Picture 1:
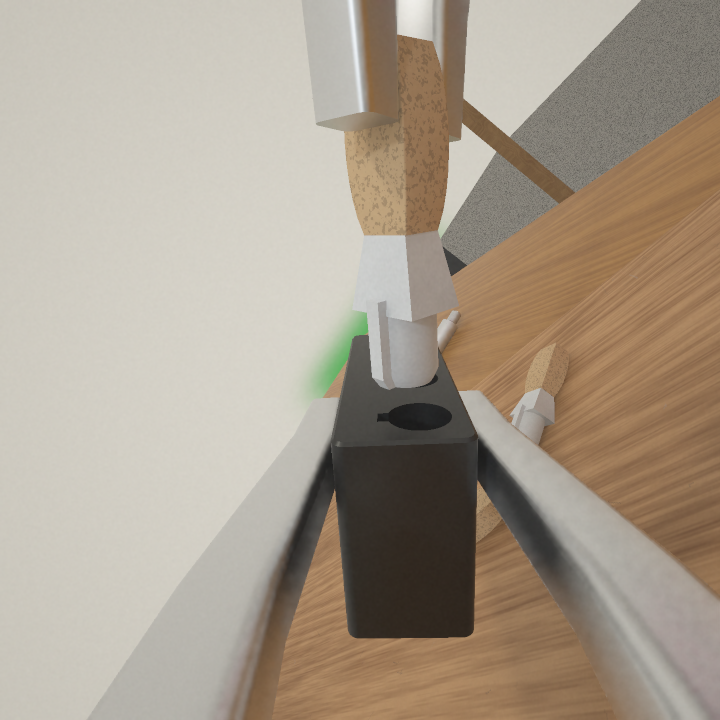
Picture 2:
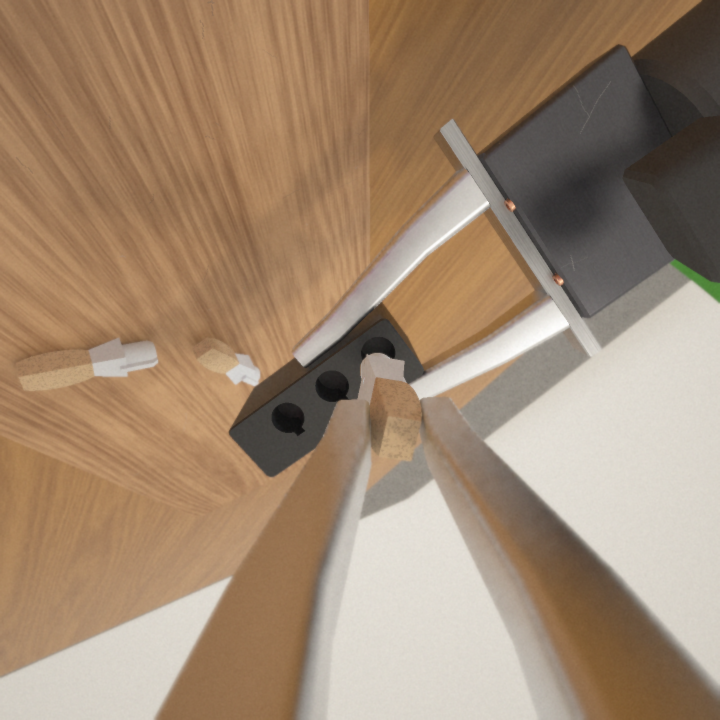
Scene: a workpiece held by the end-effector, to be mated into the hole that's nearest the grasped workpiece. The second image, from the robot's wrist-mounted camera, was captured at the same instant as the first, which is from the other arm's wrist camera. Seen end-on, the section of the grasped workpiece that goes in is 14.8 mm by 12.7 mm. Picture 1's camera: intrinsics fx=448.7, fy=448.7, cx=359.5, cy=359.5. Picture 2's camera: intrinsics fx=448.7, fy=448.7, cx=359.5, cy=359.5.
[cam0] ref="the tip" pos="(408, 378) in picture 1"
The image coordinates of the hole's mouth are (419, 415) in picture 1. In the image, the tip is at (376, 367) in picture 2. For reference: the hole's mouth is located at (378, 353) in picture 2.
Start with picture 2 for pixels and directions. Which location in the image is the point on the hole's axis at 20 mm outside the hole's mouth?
(381, 369)
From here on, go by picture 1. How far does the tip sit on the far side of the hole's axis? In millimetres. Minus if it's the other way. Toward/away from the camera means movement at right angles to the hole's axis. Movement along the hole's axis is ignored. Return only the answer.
2.7
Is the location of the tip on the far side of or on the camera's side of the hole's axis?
Far side
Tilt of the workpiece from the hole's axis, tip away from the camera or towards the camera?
Away
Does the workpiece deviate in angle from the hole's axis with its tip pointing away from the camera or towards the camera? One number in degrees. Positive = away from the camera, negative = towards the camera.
2.3
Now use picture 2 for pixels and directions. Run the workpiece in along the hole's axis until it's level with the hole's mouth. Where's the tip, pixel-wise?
(375, 361)
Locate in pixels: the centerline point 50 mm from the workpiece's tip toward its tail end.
(394, 423)
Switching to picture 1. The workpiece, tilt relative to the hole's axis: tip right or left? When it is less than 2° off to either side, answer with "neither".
neither
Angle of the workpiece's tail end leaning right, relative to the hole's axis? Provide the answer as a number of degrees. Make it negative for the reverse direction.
-1.2
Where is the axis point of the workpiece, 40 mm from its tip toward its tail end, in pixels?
(397, 173)
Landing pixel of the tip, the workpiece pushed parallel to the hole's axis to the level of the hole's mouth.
(409, 410)
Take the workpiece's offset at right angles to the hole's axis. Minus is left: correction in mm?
2.1 mm
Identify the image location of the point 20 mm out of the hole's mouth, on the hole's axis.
(417, 322)
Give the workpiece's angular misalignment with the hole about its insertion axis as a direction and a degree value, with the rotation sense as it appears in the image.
anticlockwise 42.3 deg
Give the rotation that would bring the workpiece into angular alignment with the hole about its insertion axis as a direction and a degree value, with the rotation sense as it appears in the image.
clockwise 42.3 deg
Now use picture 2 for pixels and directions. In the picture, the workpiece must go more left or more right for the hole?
More right
